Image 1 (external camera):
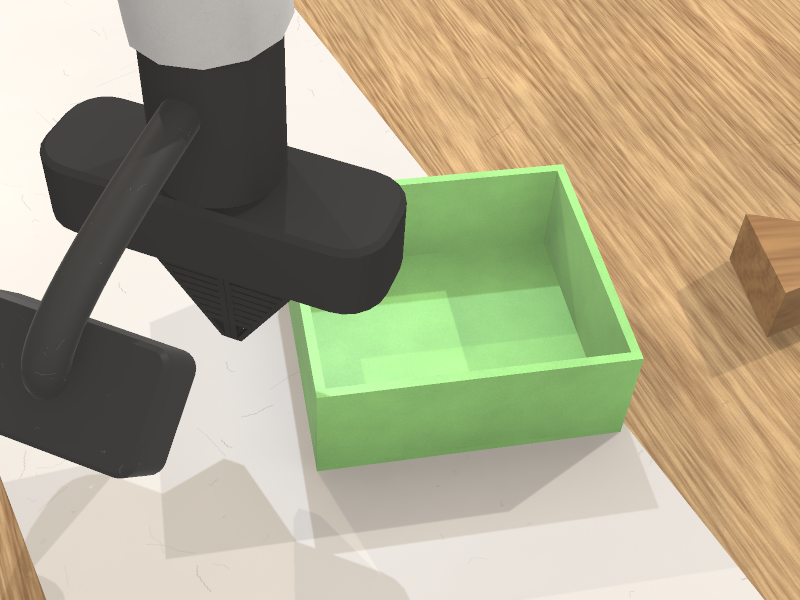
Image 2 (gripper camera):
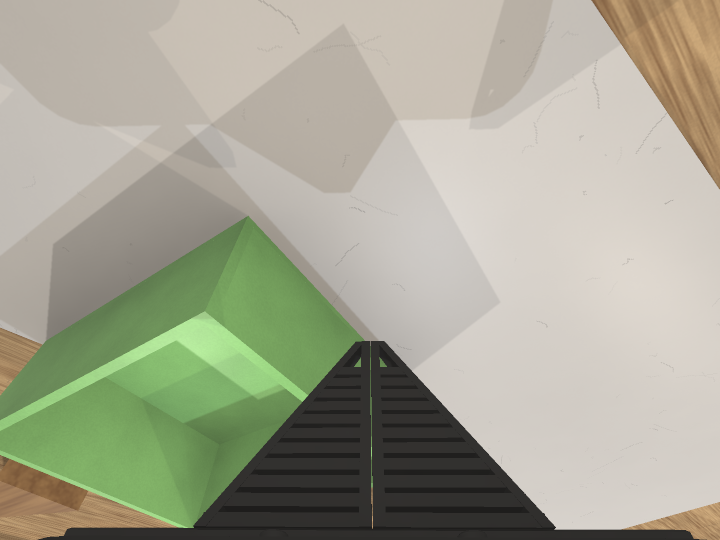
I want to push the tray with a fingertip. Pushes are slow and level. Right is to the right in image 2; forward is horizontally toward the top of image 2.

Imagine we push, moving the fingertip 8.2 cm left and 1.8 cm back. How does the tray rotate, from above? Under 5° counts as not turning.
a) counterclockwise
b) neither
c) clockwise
a

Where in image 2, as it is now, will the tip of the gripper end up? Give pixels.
(129, 379)

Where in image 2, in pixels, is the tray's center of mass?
(220, 391)

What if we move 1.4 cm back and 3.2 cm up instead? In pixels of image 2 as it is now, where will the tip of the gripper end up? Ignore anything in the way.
(370, 471)

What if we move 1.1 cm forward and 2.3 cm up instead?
(371, 389)

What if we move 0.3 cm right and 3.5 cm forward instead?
(385, 257)

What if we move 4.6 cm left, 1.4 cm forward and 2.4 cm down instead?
(235, 262)

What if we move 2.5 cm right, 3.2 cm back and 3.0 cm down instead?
(426, 342)
